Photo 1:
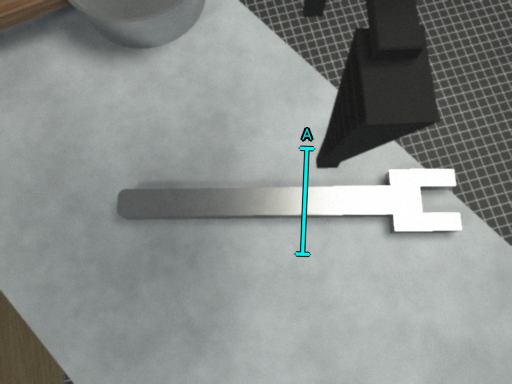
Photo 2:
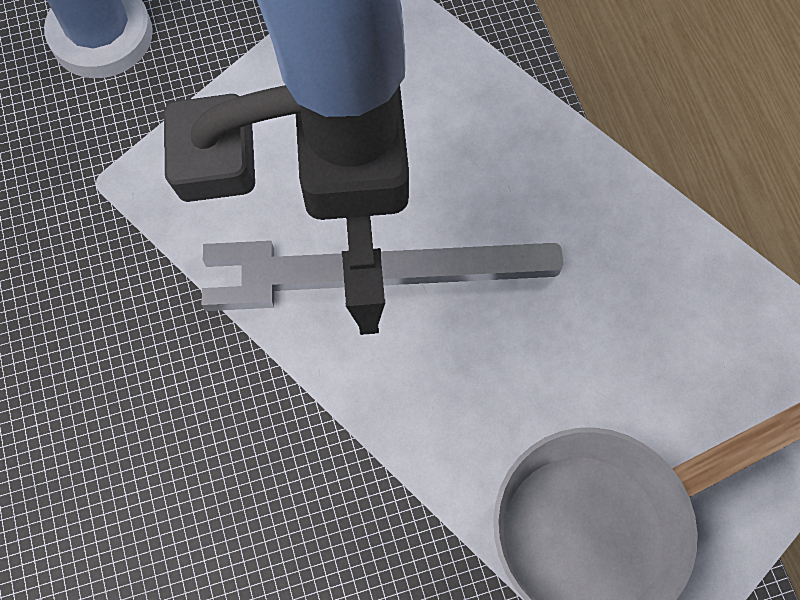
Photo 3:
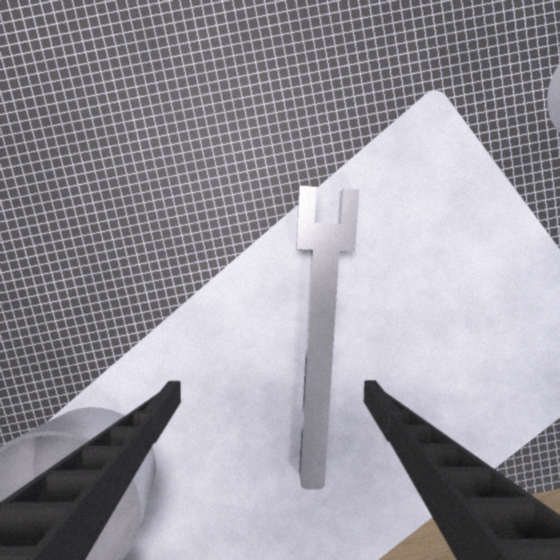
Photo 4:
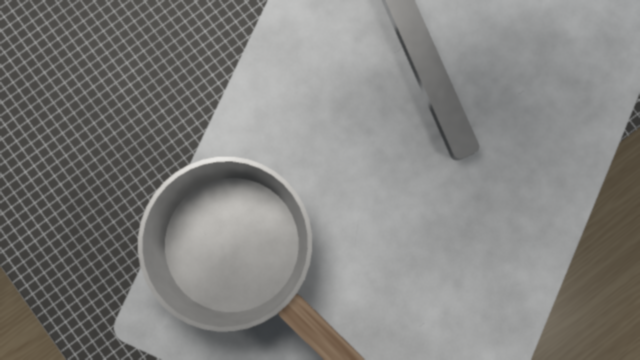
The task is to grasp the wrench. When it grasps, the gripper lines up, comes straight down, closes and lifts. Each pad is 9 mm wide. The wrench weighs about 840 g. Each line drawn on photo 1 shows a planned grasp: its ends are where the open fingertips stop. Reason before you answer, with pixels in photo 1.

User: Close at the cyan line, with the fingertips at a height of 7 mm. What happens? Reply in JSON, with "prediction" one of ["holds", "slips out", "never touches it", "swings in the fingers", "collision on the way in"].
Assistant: Open fingertips: (302, 254) and (306, 148)
Way in: clear.
The fingers overlap it by 7 mm from their tips.
Width at the pads: 24 mm
Once gripped, the pads press on it about 5° from head-on.
Weight: about 840 g
Center of mass: (302, 202), 2 mm horizontally from the middle of where it's gripped
The pads can hold that.
Answer: {"prediction": "holds"}
